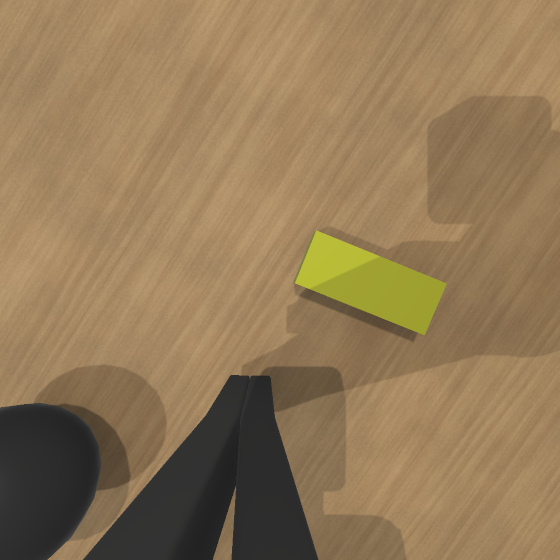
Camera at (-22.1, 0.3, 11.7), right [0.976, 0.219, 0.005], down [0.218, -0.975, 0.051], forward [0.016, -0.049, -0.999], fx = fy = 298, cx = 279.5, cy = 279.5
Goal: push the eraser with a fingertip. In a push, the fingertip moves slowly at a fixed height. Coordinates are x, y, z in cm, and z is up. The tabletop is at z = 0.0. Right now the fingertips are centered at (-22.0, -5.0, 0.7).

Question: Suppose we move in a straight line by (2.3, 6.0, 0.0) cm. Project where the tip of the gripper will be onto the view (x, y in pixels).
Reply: (346, 258)

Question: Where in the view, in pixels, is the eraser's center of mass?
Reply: (366, 282)

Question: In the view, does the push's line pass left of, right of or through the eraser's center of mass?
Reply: Left of it

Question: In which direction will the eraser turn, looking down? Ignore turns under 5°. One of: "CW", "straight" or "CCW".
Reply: CW

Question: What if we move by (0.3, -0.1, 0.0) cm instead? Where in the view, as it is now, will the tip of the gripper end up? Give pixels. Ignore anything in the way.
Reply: (257, 404)

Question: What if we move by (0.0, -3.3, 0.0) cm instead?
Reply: (231, 482)

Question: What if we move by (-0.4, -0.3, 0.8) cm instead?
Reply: (235, 417)

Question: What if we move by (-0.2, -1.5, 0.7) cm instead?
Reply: (234, 448)
